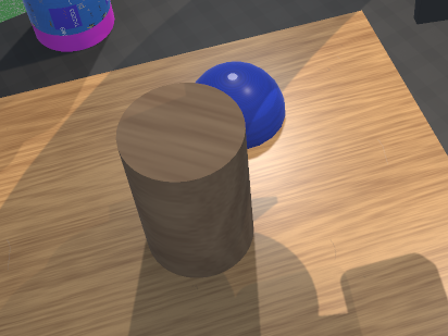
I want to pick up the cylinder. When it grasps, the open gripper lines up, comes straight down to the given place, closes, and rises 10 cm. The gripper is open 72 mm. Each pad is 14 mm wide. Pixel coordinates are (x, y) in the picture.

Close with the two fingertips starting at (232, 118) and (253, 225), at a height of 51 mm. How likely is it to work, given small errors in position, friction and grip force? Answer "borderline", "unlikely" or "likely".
borderline
